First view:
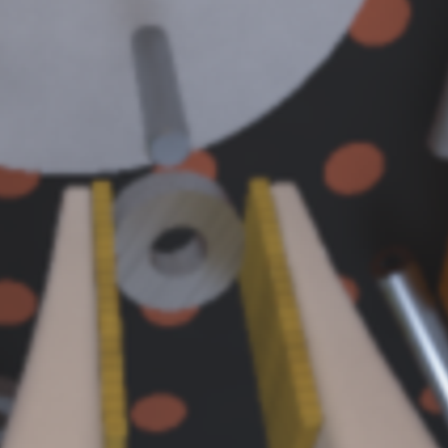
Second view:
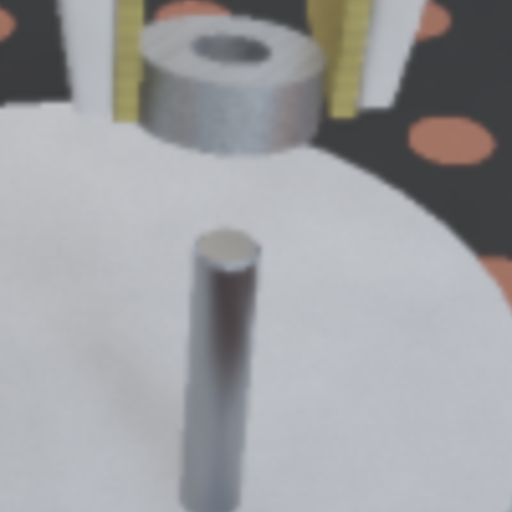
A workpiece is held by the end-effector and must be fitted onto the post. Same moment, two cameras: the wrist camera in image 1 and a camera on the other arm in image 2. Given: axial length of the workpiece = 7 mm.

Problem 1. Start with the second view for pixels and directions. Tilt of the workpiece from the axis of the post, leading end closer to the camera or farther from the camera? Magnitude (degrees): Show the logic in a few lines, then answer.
If it were straight, the workpiece would be seen about 56° from end-on
It's seen about 68° from end-on
Its rear end leans 68 - 56 = 12° farther from the camera, so its leading end points closer to the camera
Answer: closer, 12°
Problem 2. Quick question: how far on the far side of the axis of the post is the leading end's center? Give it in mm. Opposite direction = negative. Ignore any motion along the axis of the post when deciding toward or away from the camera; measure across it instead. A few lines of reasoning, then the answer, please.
The second view: leading end at (223, 119), post at (227, 245)
The first view: leading end at (169, 228), post at (169, 150)
Let g be the gap along the axis, d the offset away from the second view's camera, and s the offset to the right in the second view
s ≈ -1.2 mm
In the second view it looks 12.6 mm out along the axis: 0.8 g + 0.6 d = 12.6
In the first view it looks 11.3 mm out along the axis: 0.55 g - 0.78 d + 0.29 s = 11.3
Solving: g = 17.6 mm, d = -2.5 mm
Answer: -2.5
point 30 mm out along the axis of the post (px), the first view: (190, 269)
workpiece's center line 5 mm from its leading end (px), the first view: (175, 244)
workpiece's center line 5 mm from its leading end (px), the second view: (228, 72)
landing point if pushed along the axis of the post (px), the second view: (214, 259)
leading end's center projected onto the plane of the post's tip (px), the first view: (158, 162)
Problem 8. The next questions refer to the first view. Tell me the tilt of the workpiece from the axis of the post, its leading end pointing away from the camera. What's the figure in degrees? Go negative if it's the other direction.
10
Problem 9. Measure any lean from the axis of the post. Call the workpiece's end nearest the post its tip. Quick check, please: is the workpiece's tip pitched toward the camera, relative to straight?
No
